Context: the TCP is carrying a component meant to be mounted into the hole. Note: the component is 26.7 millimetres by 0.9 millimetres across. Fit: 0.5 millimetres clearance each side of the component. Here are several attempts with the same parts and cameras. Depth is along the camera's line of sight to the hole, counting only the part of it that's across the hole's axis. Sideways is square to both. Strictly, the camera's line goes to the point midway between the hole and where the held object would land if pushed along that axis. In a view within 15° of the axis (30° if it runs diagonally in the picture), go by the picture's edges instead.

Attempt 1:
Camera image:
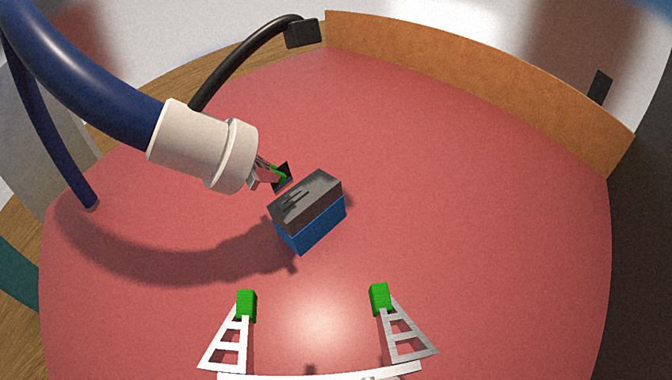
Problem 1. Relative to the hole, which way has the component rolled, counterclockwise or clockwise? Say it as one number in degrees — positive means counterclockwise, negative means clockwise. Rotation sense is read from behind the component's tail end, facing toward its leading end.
1
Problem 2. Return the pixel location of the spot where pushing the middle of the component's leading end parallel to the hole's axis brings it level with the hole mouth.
[288, 200]

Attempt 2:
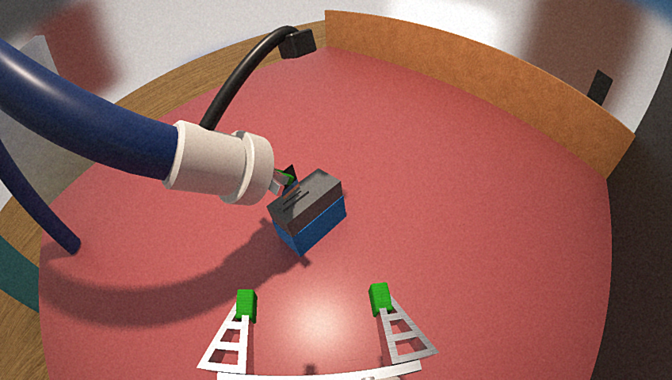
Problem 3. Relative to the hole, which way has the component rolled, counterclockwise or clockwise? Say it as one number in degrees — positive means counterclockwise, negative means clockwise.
8
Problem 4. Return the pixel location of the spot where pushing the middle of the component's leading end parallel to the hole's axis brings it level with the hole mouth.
[292, 195]

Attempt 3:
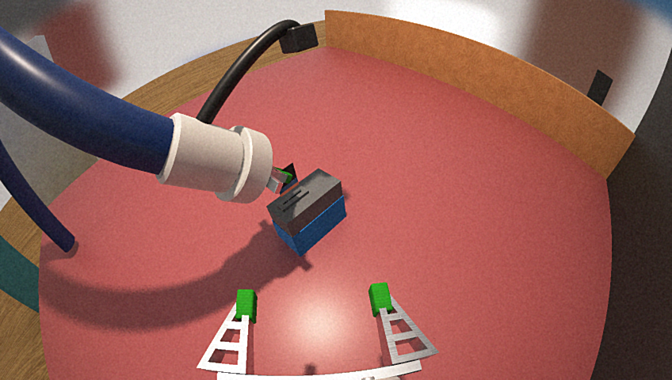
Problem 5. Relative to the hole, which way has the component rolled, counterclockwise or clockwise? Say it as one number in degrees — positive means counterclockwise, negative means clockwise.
0
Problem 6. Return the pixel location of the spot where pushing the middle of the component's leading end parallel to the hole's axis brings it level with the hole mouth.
[292, 197]

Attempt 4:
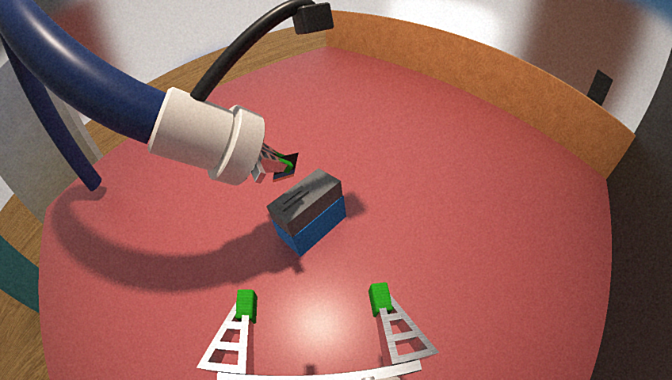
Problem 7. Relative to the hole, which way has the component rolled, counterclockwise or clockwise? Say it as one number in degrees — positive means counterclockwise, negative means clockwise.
-5
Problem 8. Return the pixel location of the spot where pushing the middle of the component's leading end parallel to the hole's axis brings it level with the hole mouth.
[290, 199]

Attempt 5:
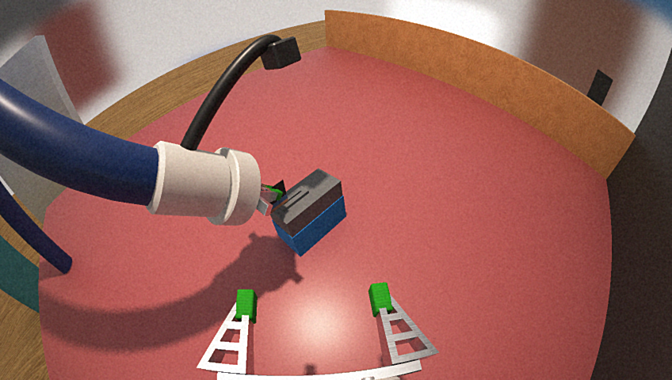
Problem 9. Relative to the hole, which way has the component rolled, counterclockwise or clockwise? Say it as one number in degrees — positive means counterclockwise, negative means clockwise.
3
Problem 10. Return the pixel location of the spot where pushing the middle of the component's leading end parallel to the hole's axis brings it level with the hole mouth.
[279, 208]

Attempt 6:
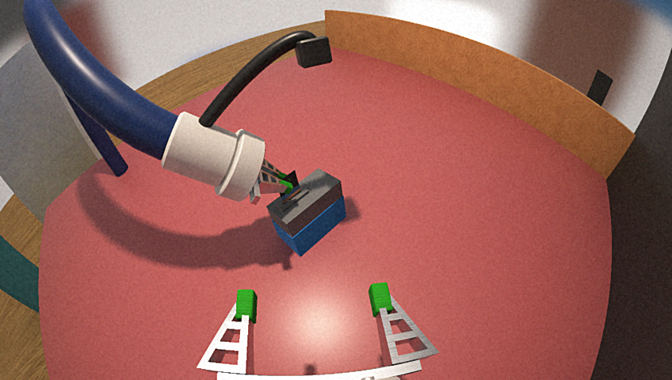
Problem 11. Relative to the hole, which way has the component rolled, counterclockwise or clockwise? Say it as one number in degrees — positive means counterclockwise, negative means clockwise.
0
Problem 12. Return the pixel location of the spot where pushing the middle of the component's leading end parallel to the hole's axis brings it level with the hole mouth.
[292, 197]

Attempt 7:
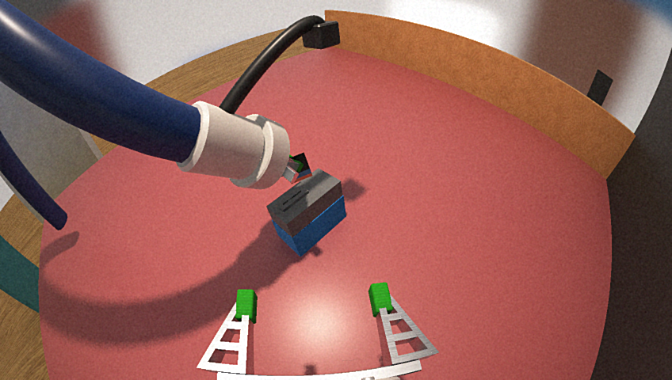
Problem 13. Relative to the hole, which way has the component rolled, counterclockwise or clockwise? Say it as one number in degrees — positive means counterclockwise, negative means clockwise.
-27
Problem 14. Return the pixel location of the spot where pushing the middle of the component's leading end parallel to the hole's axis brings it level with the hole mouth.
[304, 187]
